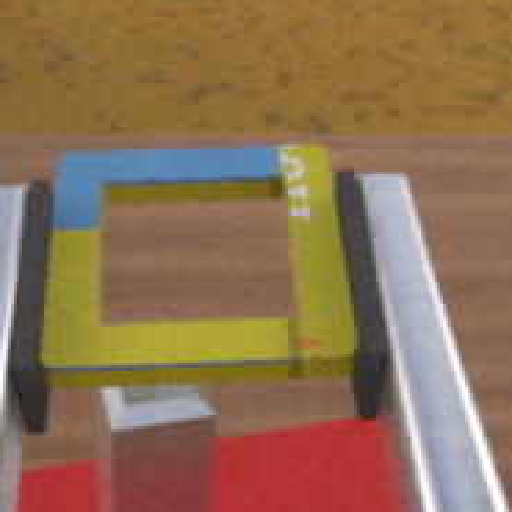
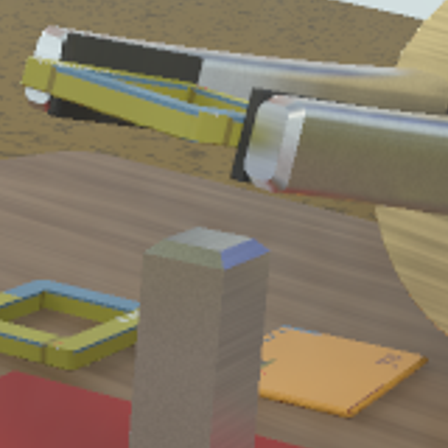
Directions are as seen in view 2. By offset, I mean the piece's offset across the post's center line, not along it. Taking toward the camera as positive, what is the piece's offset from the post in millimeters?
-2.4 mm

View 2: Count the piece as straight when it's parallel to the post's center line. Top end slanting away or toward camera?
away

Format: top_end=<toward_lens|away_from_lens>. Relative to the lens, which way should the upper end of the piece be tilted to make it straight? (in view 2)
top_end=toward_lens

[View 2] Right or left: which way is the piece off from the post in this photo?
It's off to the left.

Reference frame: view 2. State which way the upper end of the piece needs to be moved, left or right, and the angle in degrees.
Left, 10 degrees

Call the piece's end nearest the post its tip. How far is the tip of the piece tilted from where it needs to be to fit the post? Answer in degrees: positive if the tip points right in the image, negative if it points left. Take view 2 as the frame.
-10°
